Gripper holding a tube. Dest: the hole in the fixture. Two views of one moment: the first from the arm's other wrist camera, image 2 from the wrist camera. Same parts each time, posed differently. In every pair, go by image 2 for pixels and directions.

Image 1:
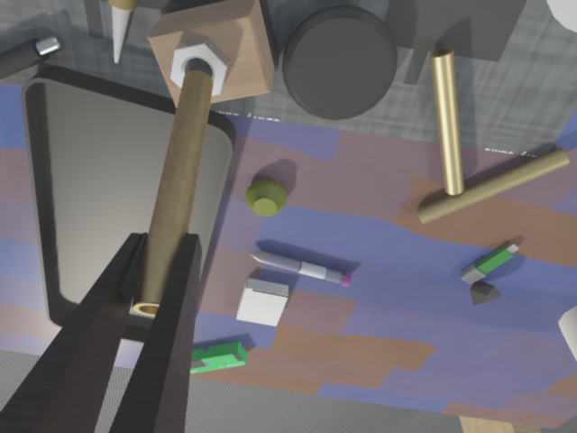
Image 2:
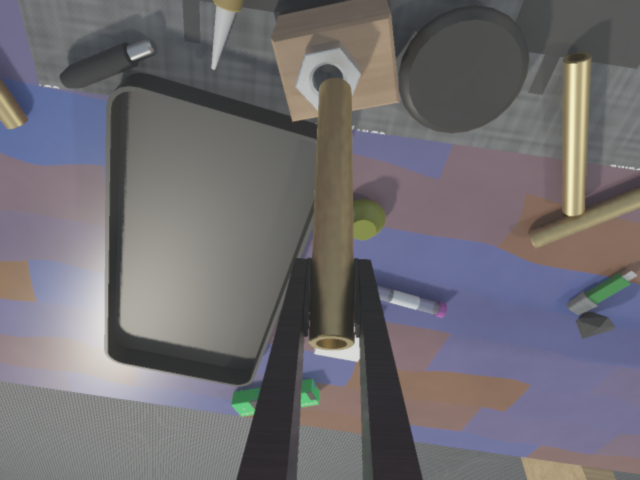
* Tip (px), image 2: (335, 91)
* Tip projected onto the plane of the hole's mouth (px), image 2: (335, 78)

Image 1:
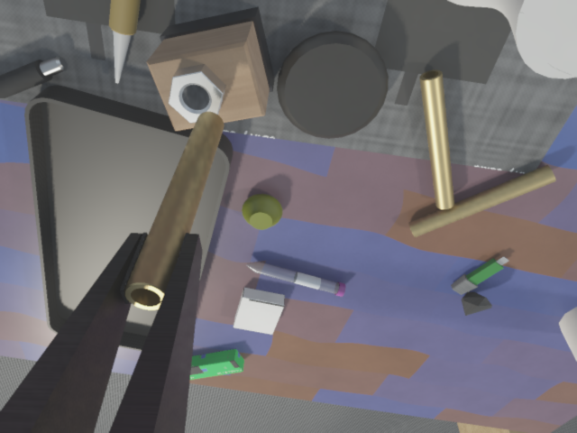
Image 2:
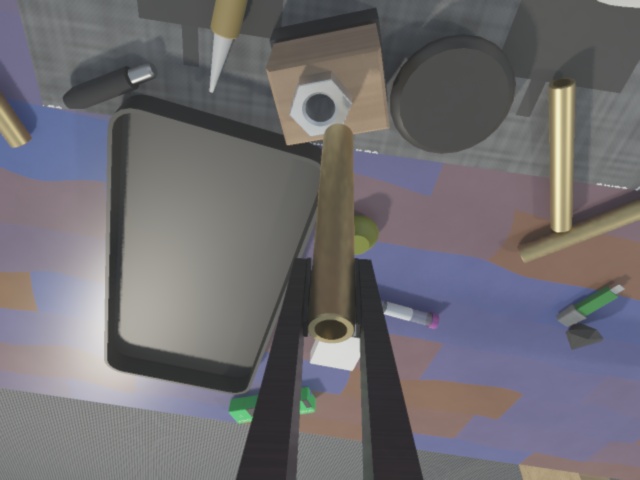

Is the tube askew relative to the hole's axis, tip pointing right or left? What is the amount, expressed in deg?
Right, 1°
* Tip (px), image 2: (338, 137)
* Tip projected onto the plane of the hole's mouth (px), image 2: (338, 126)

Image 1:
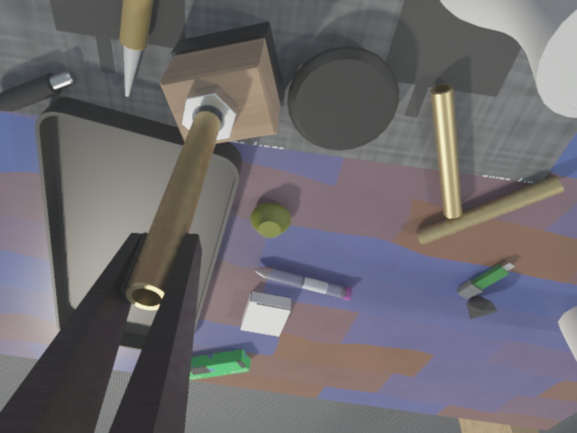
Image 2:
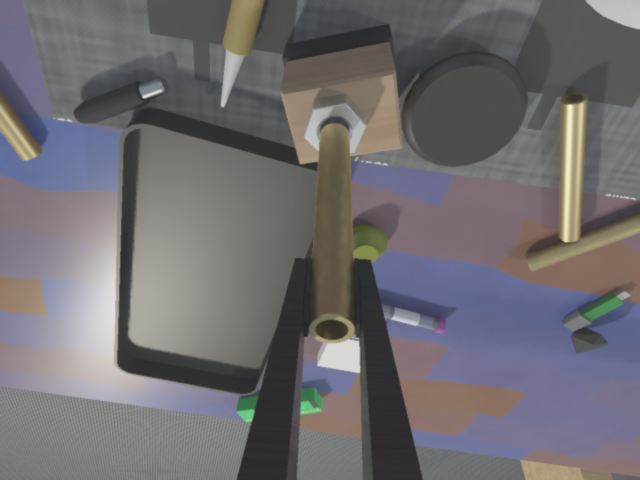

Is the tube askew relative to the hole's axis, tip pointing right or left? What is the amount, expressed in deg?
0°
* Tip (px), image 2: (334, 136)
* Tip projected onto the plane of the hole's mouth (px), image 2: (334, 132)

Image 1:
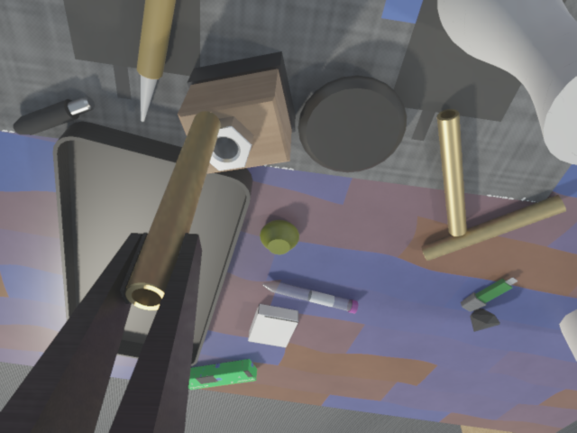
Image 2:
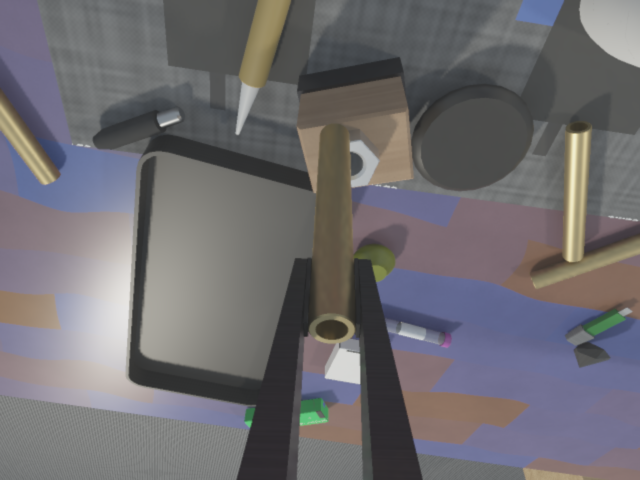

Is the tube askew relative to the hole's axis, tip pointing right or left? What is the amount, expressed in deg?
0°
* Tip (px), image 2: (334, 136)
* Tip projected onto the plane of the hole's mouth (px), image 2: (334, 135)

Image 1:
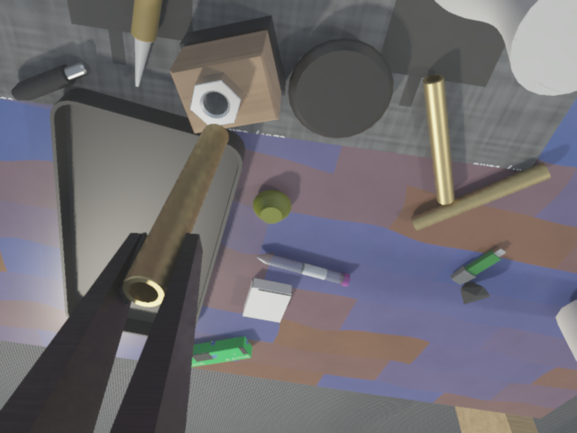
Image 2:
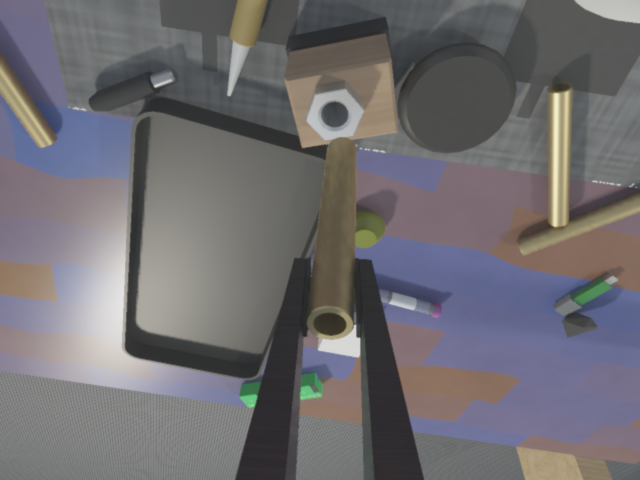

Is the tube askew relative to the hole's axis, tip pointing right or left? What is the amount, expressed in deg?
Right, 2°
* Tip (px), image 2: (341, 150)
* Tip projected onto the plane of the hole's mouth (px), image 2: (341, 125)
